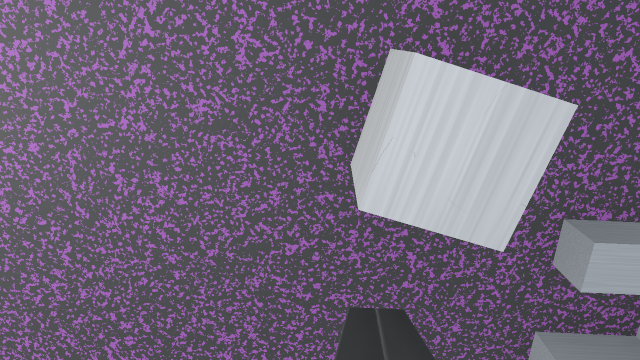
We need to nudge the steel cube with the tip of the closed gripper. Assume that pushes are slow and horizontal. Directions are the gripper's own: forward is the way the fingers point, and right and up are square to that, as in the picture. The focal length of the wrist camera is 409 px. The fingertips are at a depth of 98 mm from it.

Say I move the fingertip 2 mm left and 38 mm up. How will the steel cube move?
It slides, and turns clockwise by about 10° (seen from above).

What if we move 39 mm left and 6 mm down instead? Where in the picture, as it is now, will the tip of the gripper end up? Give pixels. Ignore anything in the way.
(211, 334)
